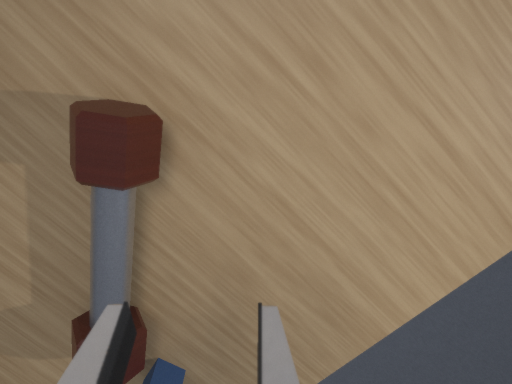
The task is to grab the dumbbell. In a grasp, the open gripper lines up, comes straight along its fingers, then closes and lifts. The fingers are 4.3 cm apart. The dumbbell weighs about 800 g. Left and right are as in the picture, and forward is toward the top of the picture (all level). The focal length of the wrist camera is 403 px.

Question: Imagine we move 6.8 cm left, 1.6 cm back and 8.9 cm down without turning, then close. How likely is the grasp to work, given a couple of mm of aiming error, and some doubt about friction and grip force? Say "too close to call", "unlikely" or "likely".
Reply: too close to call

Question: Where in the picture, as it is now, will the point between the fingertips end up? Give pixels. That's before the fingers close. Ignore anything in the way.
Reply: (101, 237)

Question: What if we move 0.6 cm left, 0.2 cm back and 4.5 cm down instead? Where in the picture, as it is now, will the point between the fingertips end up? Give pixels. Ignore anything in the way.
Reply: (197, 255)

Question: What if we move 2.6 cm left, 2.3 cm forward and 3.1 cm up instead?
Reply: (69, 321)
